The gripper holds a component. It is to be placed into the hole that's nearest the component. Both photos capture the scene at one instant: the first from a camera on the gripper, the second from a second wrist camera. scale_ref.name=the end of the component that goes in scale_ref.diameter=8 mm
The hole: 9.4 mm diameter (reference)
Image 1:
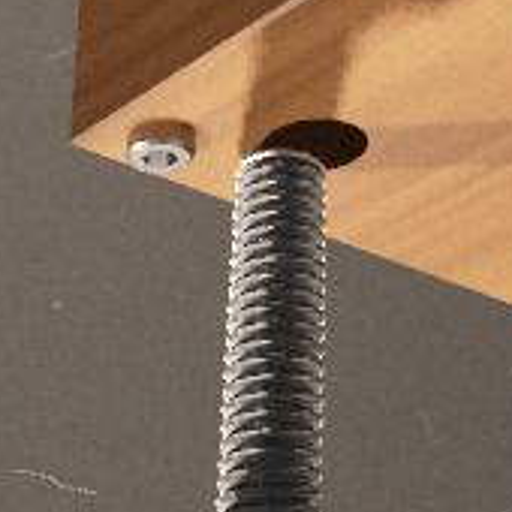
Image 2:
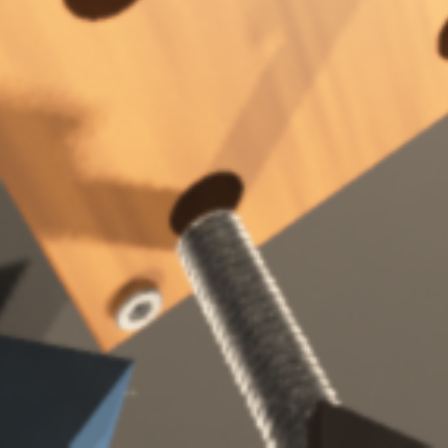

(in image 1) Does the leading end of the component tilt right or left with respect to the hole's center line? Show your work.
Leading end at (281, 168)
20 mm back along its center line: (272, 417)
If it were straight, that would be at (290, 417)
The difference has a component of 18.2 px left
At about 12.96 px/mm, that's 18.2 / 12.96 = 1.4 mm
Its tail end leans asin(1.4 / 20) = 4° that way, so its leading end points right
So: Right
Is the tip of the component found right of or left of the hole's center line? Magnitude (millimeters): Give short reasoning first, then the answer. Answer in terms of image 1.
Leading end at (281, 168), hole at (315, 145)
Gap along the axis ≈ 1.3 mm
Pushed straight in, it lands at (281, 153)
Its miss has a component of 34.0 px left
Scale that way ≈ 11.48 px/mm
Offset = 34.0 / 11.48 = 3.0 mm
So: 3.0 mm left
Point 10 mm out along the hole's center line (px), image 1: (320, 261)
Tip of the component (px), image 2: (207, 234)
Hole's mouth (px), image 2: (207, 204)
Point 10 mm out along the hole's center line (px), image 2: (246, 268)
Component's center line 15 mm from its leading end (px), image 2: (262, 342)
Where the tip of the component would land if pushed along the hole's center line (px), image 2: (202, 225)
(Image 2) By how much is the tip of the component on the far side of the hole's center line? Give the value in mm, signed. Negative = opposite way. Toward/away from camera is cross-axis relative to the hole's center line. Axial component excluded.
2.7
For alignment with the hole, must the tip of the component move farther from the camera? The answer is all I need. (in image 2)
No
